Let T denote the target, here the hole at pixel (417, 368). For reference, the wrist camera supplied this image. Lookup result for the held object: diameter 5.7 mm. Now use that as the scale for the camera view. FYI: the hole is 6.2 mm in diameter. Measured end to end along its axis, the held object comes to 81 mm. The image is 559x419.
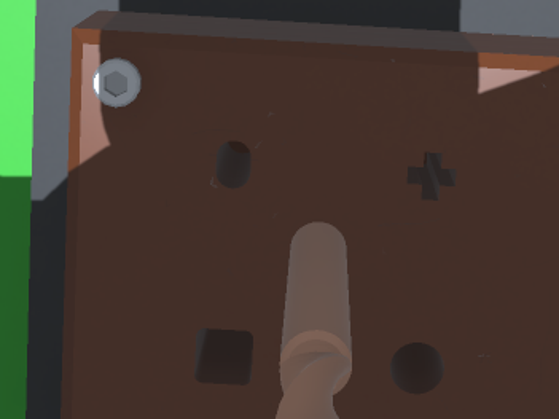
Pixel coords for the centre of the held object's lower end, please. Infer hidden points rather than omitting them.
(318, 247)
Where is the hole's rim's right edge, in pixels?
(444, 365)
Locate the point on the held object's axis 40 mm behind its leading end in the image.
(315, 383)
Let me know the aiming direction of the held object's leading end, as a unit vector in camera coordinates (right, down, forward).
[0.01, -0.19, 0.98]
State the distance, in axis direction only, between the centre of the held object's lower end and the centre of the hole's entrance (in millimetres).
14 mm
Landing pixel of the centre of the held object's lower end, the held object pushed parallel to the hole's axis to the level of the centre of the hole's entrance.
(318, 214)
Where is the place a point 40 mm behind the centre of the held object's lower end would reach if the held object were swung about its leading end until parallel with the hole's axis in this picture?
(316, 383)
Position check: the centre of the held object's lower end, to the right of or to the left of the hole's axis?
Left
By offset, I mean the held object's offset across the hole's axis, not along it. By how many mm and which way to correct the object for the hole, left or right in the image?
9 mm right
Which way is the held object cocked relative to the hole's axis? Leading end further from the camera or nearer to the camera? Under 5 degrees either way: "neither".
neither
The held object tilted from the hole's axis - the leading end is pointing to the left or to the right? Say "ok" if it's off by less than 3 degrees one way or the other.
ok
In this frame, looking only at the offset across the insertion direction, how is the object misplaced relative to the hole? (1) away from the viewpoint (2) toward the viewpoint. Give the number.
2
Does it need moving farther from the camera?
Yes.
